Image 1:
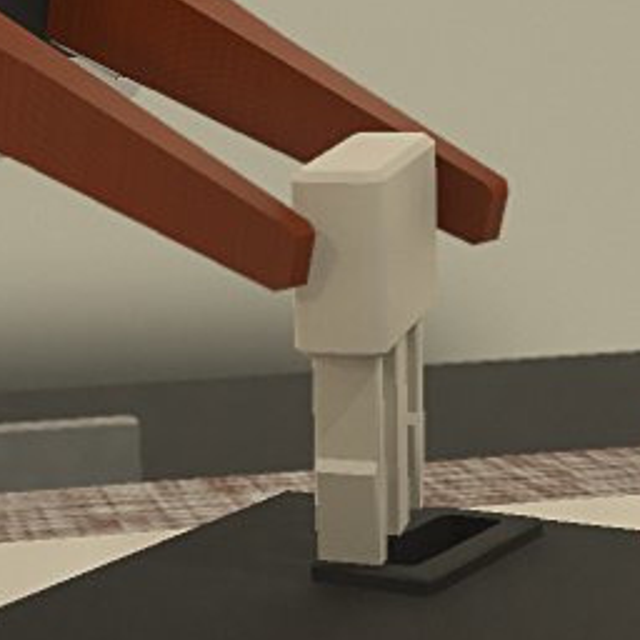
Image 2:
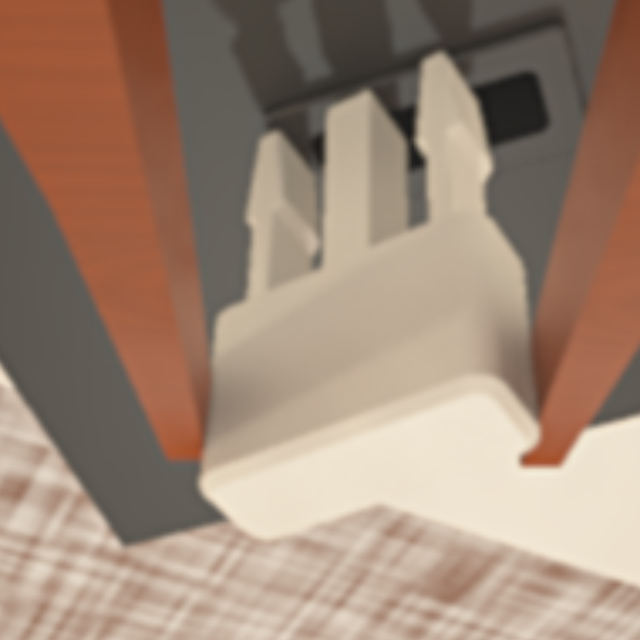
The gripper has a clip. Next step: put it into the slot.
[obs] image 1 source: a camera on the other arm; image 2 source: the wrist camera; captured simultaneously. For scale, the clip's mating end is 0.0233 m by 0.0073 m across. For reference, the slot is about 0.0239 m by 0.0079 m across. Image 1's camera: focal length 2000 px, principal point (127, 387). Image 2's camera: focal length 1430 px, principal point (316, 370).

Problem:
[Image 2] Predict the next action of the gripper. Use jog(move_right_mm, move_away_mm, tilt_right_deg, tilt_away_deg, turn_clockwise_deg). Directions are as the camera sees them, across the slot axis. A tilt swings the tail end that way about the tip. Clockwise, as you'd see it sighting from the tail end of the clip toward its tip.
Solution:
jog(6.1, 3.8, 5, -3, 13)
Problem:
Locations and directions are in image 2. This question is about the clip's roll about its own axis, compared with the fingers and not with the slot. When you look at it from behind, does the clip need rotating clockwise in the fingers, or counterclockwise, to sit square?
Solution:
clockwise
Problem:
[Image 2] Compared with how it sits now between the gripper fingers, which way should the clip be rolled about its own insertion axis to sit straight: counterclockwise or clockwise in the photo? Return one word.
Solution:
clockwise
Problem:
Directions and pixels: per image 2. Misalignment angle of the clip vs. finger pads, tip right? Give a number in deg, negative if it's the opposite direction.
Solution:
0
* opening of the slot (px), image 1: (430, 539)
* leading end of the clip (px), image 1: (372, 530)
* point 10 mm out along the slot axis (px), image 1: (429, 454)
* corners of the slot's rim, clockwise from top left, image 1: (351, 558), (445, 513), (505, 520), (414, 567)
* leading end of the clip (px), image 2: (366, 122)
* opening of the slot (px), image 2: (430, 133)
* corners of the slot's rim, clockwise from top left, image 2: (306, 136), (536, 66), (552, 130), (330, 195)
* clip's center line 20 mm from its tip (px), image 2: (366, 261)
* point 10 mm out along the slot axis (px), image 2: (441, 192)
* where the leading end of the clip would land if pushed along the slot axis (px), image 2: (365, 112)
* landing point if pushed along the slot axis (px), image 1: (373, 545)
